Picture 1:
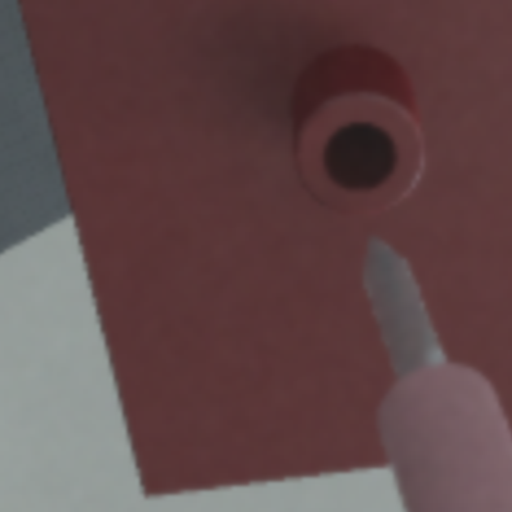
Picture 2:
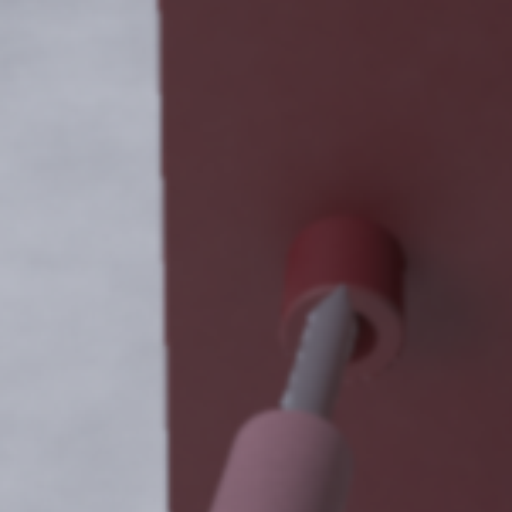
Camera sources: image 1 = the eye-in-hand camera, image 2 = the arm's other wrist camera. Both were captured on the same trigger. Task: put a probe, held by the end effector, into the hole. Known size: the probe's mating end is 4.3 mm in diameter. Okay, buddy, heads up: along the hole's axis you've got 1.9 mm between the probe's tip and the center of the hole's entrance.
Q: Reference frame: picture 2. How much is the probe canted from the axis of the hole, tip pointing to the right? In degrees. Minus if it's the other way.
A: 7.0

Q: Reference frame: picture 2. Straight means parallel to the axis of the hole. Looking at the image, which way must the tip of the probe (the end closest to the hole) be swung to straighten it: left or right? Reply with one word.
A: left

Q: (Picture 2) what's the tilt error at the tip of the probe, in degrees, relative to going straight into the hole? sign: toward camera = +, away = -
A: -5.1°

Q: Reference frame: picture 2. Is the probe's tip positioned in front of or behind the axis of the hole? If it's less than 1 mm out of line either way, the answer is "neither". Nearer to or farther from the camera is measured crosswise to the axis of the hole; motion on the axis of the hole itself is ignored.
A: in front

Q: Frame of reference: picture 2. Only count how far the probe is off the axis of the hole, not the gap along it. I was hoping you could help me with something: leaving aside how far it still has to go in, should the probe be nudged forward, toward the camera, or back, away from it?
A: back
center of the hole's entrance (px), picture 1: (359, 157)
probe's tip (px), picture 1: (372, 236)
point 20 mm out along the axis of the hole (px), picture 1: (373, 263)
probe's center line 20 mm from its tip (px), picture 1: (418, 363)
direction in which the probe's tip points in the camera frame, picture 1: [-0.19, -0.65, 0.74]
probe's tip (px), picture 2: (343, 287)
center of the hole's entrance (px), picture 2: (342, 337)
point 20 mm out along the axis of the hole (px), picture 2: (335, 478)
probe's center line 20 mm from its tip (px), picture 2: (307, 411)
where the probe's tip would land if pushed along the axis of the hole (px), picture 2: (344, 275)
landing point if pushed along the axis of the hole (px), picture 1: (371, 227)

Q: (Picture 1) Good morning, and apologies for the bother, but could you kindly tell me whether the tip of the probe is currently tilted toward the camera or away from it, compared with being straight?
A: Toward

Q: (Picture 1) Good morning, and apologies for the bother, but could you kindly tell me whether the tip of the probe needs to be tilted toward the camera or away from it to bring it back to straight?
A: Away

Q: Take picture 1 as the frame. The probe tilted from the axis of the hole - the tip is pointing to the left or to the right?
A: left
